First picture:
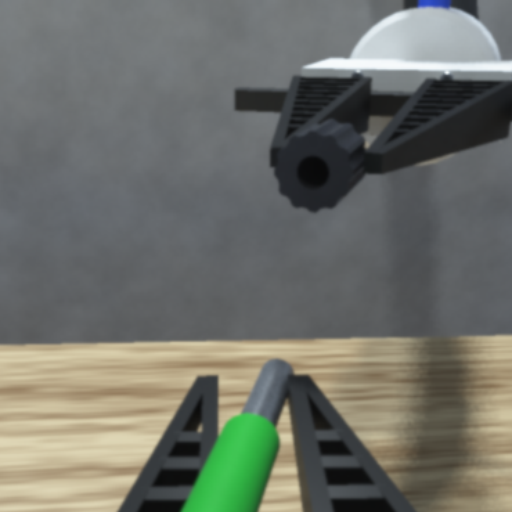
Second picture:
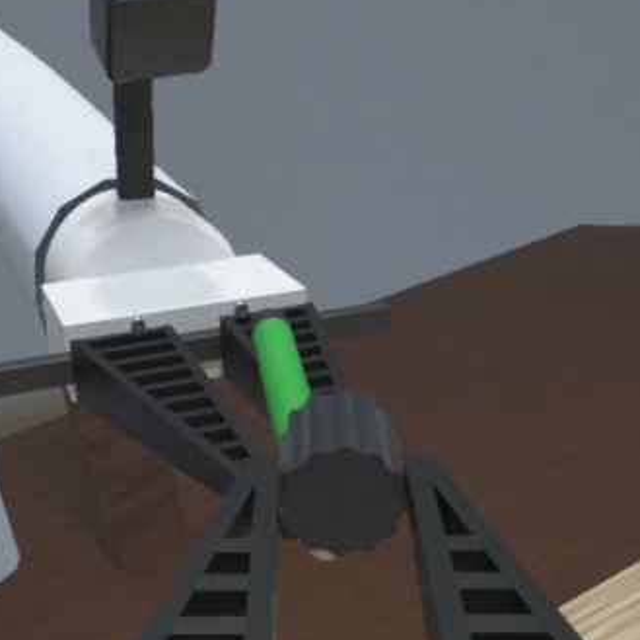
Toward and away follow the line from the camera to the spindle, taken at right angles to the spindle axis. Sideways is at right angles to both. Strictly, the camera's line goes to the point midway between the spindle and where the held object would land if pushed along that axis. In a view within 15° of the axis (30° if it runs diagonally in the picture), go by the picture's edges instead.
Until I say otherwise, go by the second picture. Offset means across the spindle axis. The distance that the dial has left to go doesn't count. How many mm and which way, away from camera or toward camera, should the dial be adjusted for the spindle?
42.6 mm away from the camera.

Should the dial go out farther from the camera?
Yes

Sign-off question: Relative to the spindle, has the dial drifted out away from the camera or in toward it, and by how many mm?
In toward the camera, 42.6 mm

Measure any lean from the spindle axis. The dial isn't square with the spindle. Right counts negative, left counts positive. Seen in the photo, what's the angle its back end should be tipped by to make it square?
-7°

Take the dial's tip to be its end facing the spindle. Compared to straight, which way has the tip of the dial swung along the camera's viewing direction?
Away from the camera

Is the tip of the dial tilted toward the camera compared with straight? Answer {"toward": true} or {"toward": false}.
{"toward": false}
